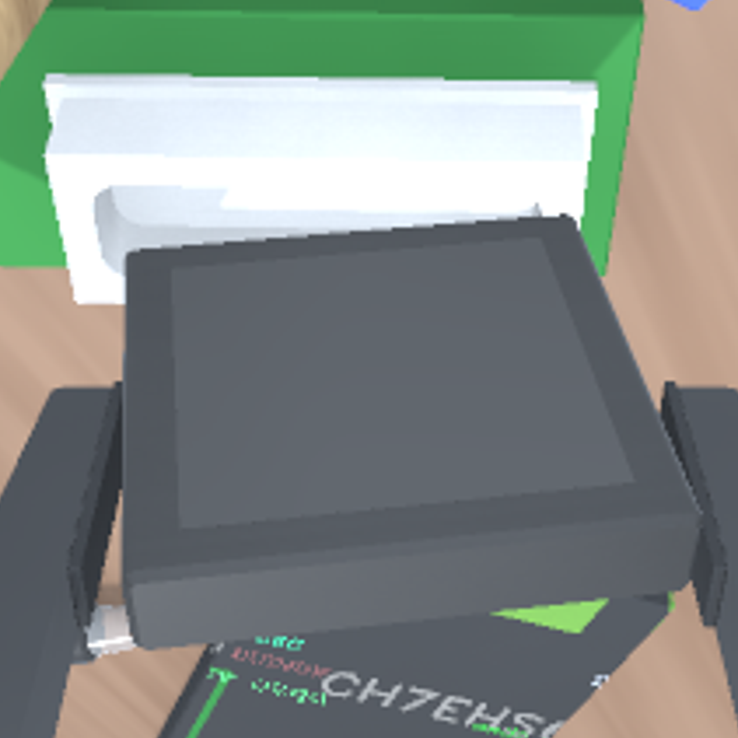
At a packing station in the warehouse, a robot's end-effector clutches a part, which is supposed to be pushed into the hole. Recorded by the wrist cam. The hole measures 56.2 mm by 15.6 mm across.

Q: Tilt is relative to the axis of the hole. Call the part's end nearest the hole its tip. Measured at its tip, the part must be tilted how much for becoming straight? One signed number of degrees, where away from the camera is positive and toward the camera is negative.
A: -7°

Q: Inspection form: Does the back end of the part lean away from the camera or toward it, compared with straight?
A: The back end leans 7° toward the camera.

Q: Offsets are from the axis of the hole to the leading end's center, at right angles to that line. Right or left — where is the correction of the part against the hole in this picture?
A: Left

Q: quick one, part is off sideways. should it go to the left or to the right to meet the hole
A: to the left

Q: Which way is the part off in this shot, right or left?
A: It's off to the right.

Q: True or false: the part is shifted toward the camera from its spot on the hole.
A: True

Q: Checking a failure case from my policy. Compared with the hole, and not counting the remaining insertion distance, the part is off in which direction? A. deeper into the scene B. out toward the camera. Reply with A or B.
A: B

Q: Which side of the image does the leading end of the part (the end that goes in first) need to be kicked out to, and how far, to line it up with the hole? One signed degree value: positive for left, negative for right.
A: -9°

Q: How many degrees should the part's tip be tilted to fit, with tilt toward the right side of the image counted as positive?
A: 9°
